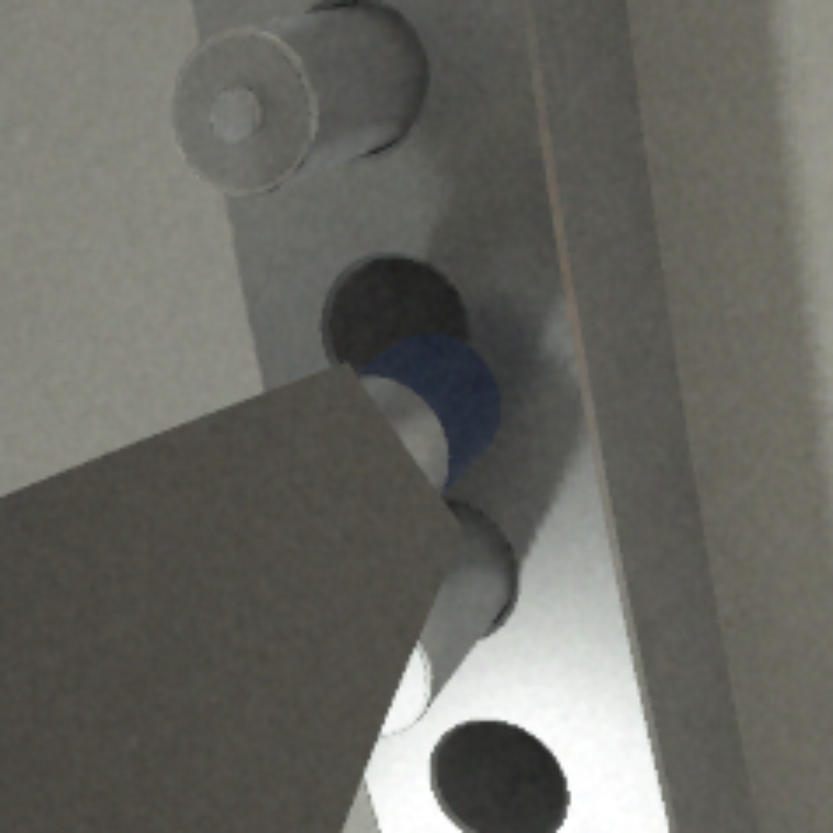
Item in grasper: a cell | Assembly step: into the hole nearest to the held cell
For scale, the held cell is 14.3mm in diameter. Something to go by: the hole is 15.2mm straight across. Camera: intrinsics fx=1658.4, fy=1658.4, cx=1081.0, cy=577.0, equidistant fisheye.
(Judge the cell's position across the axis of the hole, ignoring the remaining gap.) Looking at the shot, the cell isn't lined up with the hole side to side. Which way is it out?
Right
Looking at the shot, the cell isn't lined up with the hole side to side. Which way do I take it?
Left
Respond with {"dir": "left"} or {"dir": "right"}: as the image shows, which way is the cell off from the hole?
{"dir": "right"}
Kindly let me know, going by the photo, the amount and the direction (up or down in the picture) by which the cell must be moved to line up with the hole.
Up, 7 mm
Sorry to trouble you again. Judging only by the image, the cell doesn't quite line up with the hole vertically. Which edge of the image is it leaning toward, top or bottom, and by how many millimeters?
Bottom, 7 mm
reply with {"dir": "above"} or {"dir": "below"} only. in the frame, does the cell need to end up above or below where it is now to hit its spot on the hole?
{"dir": "above"}
